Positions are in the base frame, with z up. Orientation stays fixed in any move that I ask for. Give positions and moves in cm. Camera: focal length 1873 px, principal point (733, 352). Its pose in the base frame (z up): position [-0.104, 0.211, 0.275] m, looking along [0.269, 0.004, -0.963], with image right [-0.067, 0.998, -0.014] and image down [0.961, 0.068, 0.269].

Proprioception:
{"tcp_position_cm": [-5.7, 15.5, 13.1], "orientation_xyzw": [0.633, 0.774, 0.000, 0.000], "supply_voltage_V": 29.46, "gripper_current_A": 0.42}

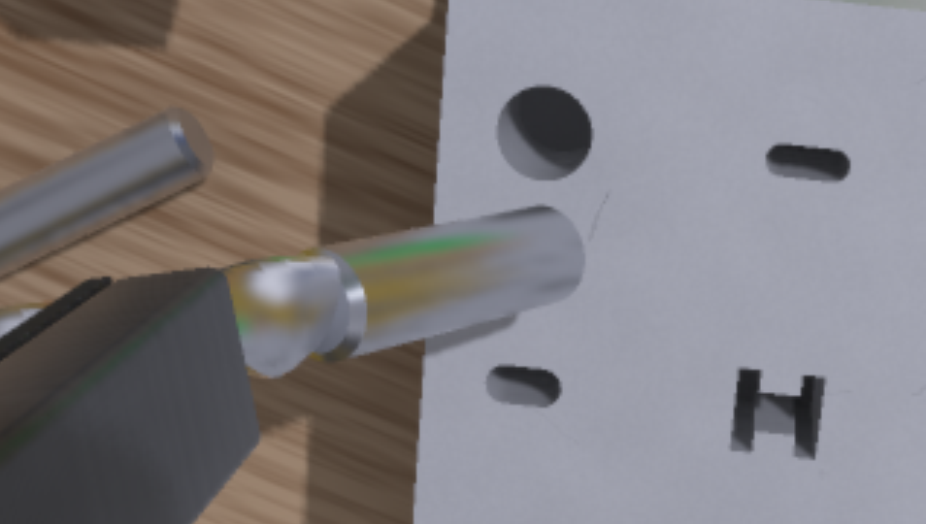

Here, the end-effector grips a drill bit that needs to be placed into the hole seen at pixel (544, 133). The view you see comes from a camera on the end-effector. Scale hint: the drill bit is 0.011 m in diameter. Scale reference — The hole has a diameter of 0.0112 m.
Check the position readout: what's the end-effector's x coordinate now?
-5.7
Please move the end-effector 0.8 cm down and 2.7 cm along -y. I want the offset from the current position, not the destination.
[0.0, -2.7, -0.8]
